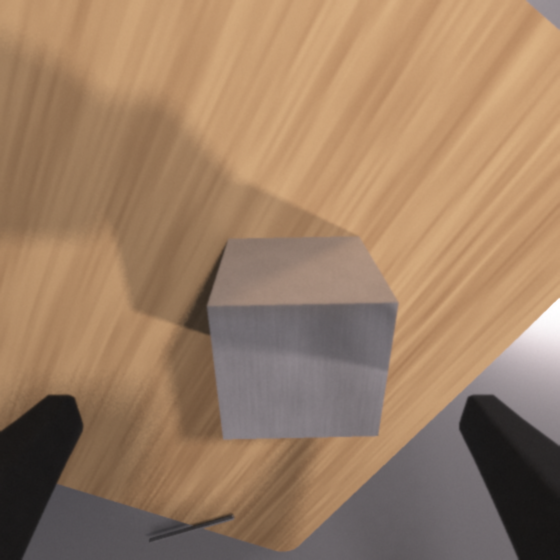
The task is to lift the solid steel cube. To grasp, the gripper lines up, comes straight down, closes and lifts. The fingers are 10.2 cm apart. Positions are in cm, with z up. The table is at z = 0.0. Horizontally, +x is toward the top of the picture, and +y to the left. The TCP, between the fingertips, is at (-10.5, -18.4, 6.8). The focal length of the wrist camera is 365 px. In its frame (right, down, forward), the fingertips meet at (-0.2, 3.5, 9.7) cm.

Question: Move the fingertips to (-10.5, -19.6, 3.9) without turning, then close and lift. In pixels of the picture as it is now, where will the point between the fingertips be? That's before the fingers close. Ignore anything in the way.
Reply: (308, 345)

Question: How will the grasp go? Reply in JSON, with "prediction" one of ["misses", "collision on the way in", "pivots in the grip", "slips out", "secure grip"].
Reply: {"prediction": "secure grip"}

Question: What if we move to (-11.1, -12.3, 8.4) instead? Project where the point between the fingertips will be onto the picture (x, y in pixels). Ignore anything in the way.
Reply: (10, 489)

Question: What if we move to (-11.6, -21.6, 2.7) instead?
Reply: (356, 348)

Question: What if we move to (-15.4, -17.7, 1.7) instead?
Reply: (258, 403)

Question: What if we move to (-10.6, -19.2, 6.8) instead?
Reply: (301, 413)

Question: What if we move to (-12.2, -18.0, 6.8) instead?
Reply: (260, 453)

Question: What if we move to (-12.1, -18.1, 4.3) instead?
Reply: (264, 390)

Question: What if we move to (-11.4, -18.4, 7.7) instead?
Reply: (273, 463)

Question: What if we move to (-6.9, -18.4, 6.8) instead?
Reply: (271, 293)
